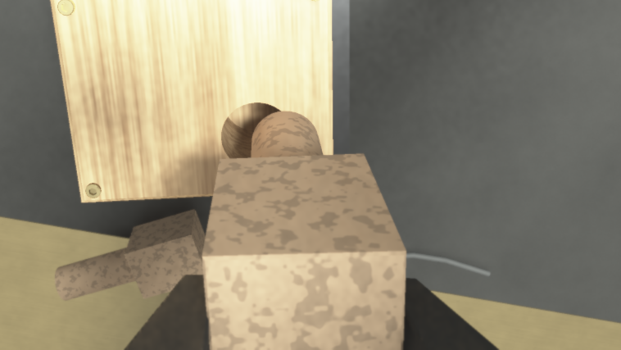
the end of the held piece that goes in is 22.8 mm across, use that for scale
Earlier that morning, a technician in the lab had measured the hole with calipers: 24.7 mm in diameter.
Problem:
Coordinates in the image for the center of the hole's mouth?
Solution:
(257, 136)
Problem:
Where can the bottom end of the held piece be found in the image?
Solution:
(285, 142)
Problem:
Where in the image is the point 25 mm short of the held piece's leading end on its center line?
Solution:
(288, 172)
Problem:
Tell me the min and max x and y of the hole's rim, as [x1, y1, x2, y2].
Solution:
[221, 102, 292, 169]
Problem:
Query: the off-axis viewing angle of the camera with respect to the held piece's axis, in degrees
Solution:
20.9
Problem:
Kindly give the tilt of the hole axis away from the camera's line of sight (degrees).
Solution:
20.4
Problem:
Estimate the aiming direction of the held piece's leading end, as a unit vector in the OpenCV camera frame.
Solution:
[0.05, -0.31, 0.95]
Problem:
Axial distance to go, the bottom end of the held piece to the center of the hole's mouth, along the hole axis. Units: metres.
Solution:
0.002 m
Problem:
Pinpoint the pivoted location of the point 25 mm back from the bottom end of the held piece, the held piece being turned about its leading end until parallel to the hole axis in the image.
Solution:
(291, 172)
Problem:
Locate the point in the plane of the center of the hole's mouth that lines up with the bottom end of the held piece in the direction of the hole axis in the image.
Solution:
(284, 140)
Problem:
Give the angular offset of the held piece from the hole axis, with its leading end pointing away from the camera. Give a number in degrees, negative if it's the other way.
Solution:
0.4
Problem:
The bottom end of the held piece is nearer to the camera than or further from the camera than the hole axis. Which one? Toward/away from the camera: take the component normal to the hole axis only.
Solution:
further
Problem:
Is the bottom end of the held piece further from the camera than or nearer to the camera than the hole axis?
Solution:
further
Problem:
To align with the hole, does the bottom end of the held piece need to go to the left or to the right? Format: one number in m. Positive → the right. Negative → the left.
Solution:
-0.009
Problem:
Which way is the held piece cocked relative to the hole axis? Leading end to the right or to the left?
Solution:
right
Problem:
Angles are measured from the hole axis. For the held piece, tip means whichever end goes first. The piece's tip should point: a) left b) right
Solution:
a
